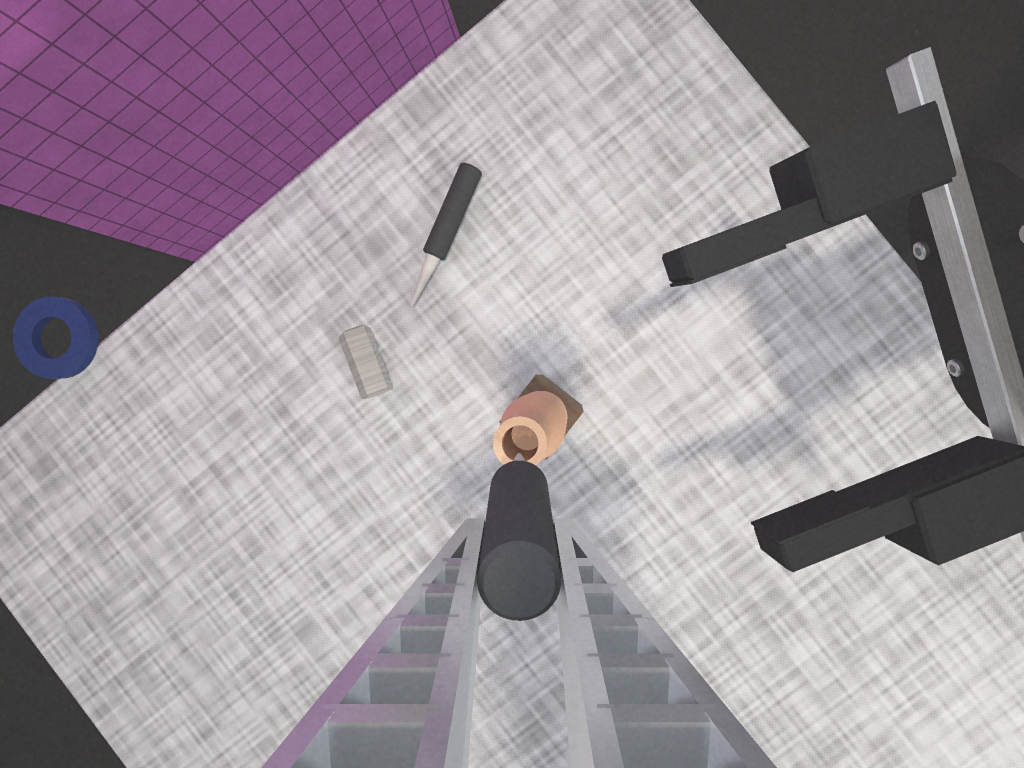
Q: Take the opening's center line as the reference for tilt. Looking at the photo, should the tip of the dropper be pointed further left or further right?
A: It should be pointed further right.

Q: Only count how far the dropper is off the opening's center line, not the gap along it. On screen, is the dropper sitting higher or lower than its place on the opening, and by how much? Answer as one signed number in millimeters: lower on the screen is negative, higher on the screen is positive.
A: -3.1 mm

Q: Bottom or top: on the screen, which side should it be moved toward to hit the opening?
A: top

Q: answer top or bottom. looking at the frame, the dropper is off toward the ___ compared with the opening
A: bottom

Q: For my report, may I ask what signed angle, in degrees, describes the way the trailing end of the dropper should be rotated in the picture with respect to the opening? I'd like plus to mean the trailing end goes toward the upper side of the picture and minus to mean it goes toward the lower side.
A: +7.2°

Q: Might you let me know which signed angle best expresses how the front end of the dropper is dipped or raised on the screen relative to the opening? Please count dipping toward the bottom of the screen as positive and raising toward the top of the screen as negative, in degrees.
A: -7.2°

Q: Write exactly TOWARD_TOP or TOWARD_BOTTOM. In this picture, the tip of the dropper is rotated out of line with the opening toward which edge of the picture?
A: TOWARD_TOP
